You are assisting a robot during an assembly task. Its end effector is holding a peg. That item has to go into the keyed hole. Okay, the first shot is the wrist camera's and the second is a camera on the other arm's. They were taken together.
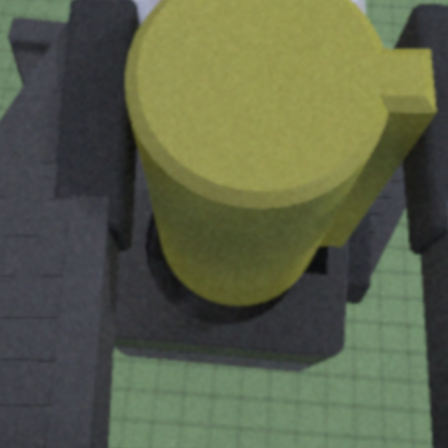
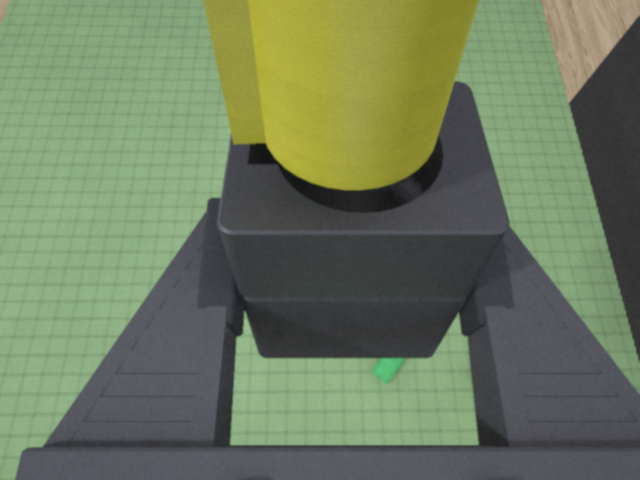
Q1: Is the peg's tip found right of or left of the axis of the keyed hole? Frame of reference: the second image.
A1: left

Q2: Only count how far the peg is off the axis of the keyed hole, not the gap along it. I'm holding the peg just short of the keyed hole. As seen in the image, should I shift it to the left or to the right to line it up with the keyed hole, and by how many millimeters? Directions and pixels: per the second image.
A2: To the right, 2 mm

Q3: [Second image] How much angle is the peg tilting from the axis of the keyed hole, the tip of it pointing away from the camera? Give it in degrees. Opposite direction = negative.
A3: 1

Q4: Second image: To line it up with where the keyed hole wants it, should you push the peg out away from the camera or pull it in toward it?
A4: Push out

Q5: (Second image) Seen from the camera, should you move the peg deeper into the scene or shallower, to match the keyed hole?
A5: Deeper

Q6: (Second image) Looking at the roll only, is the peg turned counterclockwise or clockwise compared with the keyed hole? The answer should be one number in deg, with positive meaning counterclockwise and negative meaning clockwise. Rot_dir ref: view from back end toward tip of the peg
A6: 4
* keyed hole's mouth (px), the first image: (225,241)
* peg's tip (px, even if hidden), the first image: (238,226)
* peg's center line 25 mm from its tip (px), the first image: (244,182)
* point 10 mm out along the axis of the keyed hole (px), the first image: (226,229)
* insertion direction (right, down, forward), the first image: [-0.04, 0.38, 0.93]
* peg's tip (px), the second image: (349,128)
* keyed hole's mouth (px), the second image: (358,146)
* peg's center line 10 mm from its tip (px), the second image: (354,69)
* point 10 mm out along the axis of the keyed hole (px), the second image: (363,93)
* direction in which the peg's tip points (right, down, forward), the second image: [-0.01, 0.54, 0.84]
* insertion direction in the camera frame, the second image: [0.00, 0.56, 0.83]
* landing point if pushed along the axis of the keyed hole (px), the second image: (347,153)
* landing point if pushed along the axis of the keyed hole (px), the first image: (236,232)

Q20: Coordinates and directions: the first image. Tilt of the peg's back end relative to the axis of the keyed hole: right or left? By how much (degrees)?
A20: 0 degrees
